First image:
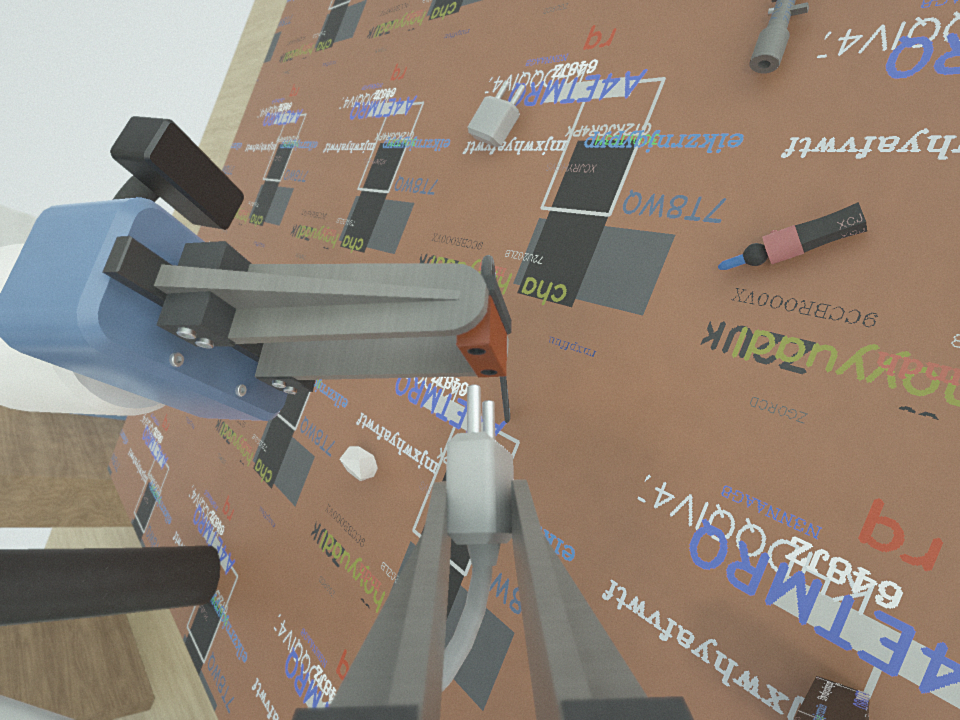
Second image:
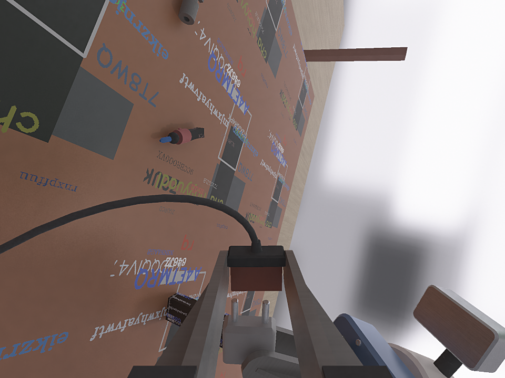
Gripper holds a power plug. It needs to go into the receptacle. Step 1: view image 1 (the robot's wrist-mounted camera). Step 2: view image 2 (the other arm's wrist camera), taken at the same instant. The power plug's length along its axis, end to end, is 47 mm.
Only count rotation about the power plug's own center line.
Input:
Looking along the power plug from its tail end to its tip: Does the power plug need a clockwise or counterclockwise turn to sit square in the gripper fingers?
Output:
Clockwise
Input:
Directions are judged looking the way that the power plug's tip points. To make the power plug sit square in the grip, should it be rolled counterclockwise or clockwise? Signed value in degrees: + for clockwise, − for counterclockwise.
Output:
14.8
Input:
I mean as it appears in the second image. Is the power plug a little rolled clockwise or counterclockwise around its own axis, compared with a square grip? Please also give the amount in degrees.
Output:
Clockwise, 14.8 degrees
